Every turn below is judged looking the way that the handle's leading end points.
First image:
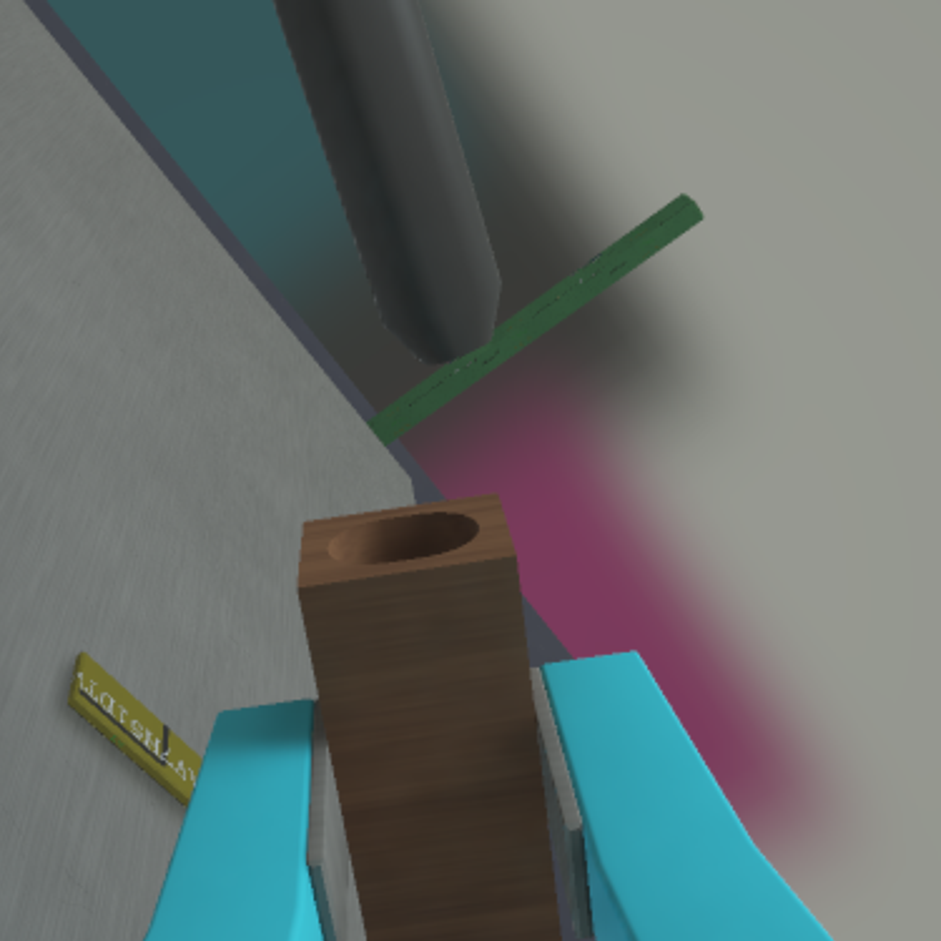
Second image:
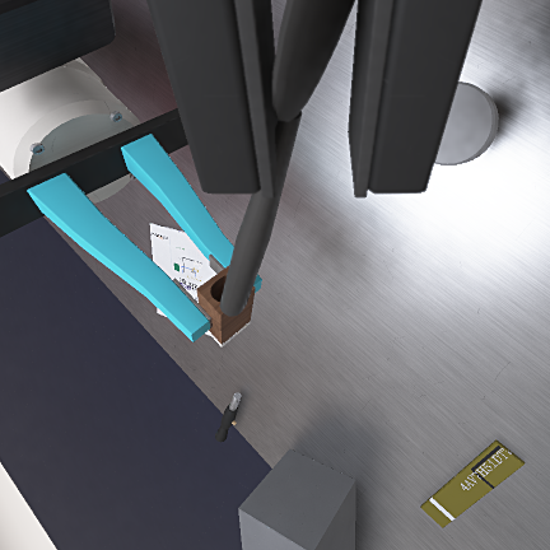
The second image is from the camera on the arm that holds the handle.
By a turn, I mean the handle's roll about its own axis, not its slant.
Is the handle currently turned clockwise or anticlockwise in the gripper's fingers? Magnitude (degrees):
22 degrees clockwise

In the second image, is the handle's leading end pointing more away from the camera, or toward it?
away
